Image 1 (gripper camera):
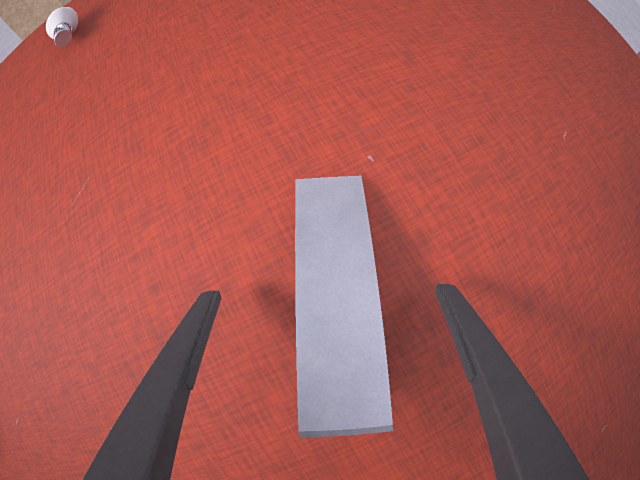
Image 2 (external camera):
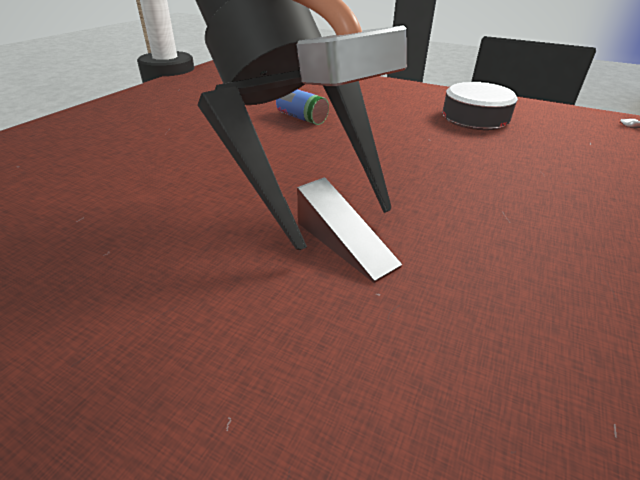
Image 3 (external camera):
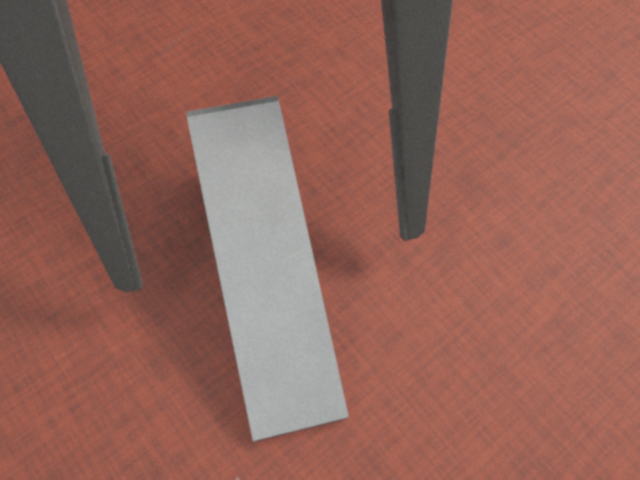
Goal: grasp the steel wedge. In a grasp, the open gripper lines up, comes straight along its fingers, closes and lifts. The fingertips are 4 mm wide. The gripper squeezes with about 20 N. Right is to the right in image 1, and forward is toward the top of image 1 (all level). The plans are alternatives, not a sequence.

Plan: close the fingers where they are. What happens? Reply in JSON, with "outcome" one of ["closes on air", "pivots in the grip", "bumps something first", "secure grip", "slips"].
{"outcome": "secure grip"}

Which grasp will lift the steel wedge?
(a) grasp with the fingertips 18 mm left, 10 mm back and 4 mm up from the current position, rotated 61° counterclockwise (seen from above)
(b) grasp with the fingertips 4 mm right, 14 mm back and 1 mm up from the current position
(b)

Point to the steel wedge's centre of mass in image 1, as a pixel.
(338, 322)

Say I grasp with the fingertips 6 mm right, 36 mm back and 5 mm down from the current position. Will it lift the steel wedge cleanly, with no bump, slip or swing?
Yes

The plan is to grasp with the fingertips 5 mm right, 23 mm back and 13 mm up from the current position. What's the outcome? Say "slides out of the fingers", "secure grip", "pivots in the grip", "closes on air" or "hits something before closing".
secure grip

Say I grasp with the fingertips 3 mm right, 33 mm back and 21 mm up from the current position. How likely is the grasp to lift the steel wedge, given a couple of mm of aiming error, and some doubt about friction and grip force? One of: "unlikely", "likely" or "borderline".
unlikely

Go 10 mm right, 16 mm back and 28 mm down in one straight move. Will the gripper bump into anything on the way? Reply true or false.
true

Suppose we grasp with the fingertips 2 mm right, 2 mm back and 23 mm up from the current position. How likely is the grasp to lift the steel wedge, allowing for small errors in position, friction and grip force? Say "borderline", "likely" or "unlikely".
unlikely

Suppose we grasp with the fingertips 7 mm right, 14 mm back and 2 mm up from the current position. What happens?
It's held firmly, and lifts cleanly.

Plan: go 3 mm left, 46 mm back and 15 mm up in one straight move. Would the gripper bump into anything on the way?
No.

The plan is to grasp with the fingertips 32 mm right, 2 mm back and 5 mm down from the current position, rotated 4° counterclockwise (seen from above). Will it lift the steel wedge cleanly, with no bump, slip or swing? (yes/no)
no

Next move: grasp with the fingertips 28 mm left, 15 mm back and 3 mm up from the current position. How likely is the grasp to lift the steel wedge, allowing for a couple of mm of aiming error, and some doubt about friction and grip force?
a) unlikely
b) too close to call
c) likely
a

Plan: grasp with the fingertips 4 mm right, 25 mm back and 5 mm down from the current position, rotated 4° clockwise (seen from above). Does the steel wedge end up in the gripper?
Yes.

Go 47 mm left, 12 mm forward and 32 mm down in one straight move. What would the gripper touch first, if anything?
The table
